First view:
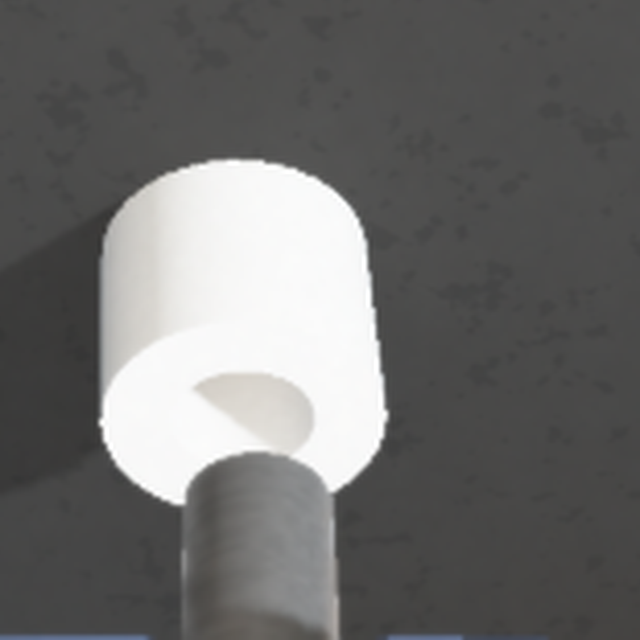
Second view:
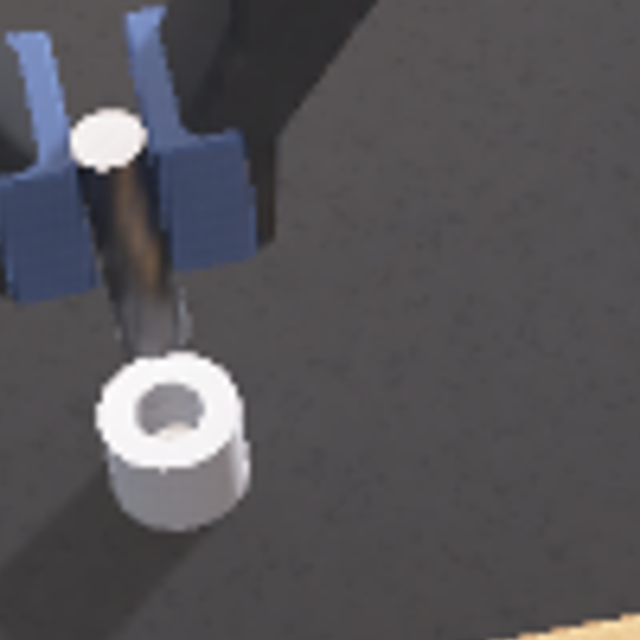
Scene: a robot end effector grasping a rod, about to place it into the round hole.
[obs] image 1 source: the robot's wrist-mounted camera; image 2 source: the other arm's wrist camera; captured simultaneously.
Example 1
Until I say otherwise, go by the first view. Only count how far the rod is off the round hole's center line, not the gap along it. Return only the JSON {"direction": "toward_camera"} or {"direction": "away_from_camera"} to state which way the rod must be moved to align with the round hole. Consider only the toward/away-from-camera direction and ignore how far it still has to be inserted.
{"direction": "away_from_camera"}

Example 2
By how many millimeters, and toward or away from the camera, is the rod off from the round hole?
4.0 mm toward the camera.

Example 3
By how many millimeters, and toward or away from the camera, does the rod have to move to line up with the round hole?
4.0 mm away from the camera.
